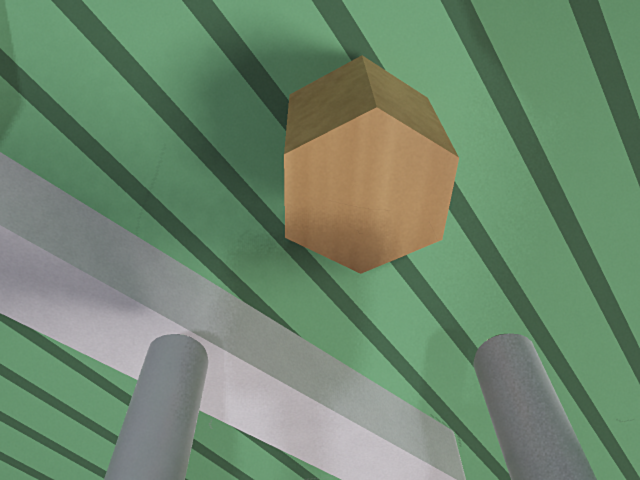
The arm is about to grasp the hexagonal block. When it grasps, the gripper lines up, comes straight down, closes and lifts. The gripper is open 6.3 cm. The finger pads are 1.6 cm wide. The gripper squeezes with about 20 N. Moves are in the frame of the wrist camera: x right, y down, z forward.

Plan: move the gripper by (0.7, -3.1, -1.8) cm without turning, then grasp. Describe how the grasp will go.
The fingers miss it, and close on air.
